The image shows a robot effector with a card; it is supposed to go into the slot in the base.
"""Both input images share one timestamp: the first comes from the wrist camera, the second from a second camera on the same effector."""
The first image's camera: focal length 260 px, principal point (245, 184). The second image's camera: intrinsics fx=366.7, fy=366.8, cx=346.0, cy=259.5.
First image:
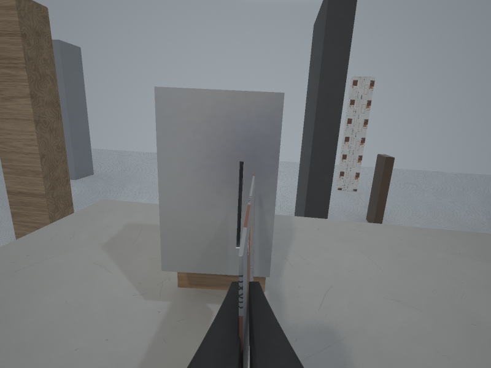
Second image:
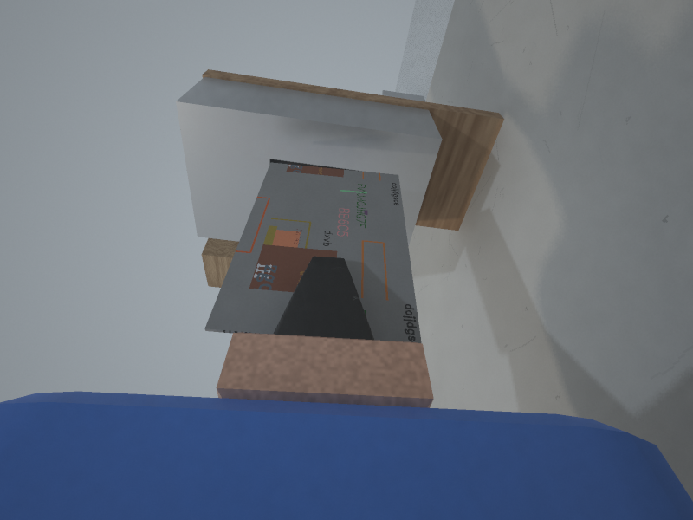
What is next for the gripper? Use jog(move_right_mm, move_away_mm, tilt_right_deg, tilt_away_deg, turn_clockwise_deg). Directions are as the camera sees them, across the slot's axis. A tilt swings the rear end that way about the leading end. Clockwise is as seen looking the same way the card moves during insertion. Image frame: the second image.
jog(-2.5, 8.7, 1, -2, 3)
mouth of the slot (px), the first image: (239, 206)
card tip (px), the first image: (253, 221)
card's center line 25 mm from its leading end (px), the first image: (251, 242)
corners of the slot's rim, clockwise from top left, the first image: (239, 162), (243, 162), (239, 247), (236, 247)
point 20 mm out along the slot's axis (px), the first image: (237, 219)
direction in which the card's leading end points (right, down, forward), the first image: [0.07, -0.24, 0.97]
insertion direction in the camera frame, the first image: [0.03, -0.25, 0.97]
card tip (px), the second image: (334, 169)
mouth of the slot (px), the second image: (329, 169)
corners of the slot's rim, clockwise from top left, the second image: (270, 159), (387, 175), (386, 179), (270, 164)
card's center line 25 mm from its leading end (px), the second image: (330, 202)
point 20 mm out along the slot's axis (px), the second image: (326, 191)
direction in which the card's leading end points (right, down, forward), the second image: [0.04, -0.67, 0.74]
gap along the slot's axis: 16 mm
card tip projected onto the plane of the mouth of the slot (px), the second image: (336, 152)
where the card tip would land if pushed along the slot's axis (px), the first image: (253, 211)
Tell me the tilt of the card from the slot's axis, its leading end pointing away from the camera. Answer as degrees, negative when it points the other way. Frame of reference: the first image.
+1
